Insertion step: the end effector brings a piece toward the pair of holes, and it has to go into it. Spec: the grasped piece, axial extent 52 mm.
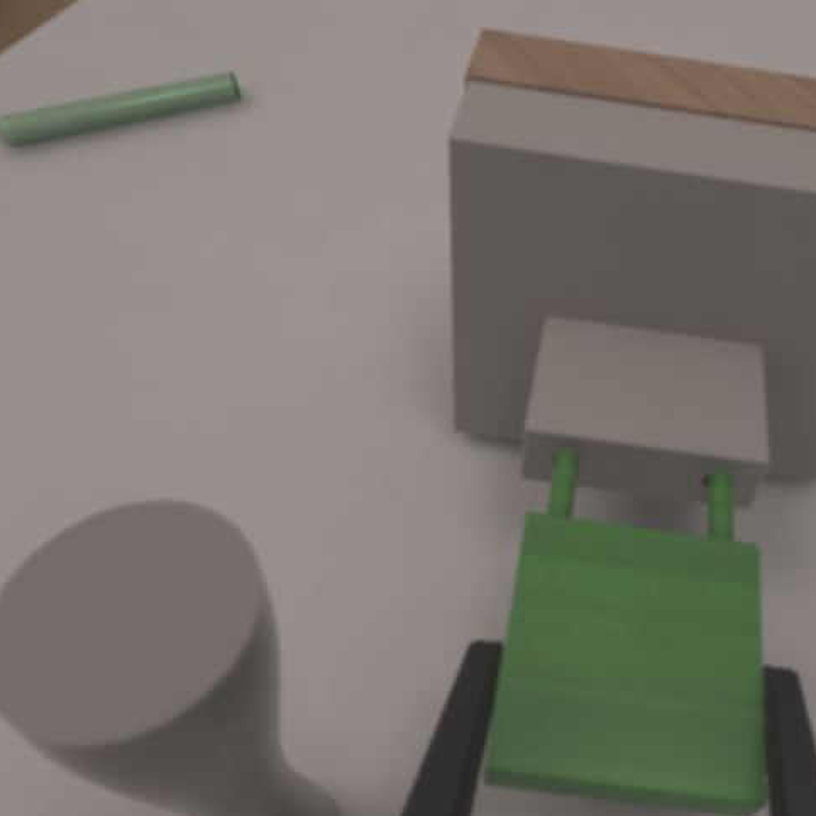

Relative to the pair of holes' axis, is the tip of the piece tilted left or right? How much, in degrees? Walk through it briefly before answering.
Tip at (644, 463)
50 mm back along its center line: (622, 781)
If it were straight, that would be at (625, 775)
The difference has a component of 2.2 px left
At about 7.42 px/mm, that's 2.2 / 7.42 = 0.3 mm
Its rear end leans asin(0.3 / 50) = 0° that way
So: 0 degrees

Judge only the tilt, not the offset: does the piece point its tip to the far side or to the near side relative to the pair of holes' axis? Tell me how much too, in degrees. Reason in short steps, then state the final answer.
If it were straight, the piece would be seen about 55° from end-on
It's seen about 59° from end-on
Its rear end leans 59 - 55 = 4° to the far side, so its tip points to the near side
So: Near side, 4 degrees

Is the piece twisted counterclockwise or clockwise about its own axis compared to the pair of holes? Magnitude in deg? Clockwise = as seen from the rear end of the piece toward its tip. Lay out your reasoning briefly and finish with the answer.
Across its tip, its midline runs from (556, 451) to (732, 476)
Matched to the pair of holes, that would run from (556, 451) to (732, 475)
So it's rolled about 1° clockwise
So: Clockwise, 1 degree

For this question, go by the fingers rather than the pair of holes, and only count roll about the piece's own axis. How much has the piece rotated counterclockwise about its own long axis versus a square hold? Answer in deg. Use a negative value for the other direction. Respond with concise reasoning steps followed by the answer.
Across its tip, its midline runs from (556, 451) to (732, 476)
Square in the fingers, that would run from (556, 456) to (734, 470)
So it's rolled about 7° clockwise
So: -7

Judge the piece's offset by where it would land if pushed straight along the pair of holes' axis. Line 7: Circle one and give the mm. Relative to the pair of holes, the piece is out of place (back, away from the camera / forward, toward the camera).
Forward, toward the camera, 2.9 mm

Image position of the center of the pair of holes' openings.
(641, 471)

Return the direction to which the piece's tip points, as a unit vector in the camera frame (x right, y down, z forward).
[0.09, -0.76, 0.65]

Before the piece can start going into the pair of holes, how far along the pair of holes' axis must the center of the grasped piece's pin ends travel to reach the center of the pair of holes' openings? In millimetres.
0.3 mm

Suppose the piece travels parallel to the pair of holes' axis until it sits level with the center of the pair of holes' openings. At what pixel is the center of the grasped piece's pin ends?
(644, 462)
